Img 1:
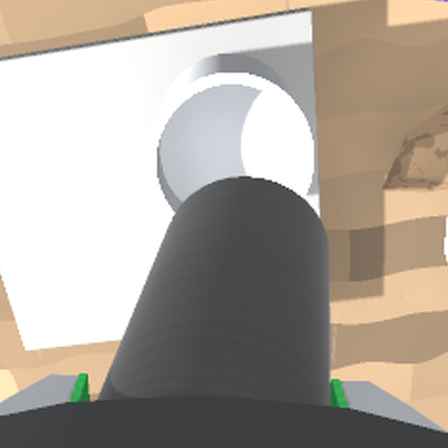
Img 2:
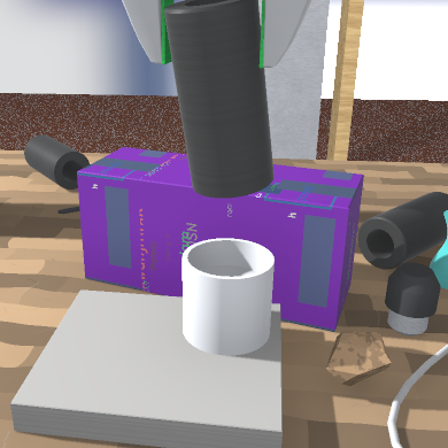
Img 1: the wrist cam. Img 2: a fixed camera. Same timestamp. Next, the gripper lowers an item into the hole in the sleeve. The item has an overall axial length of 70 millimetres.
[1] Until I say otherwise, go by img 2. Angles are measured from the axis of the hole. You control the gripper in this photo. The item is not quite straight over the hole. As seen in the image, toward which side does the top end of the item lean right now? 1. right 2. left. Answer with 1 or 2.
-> 2

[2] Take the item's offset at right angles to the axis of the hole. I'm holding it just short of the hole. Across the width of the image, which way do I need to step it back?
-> To the left.

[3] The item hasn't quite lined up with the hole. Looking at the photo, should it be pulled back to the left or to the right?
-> It should be pulled back to the left.

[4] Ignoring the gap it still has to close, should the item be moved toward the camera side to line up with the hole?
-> No

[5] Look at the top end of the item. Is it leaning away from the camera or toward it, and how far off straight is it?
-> Toward the camera, 5 degrees

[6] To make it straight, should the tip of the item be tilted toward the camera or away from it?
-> The tip should be tilted 5° toward the camera.
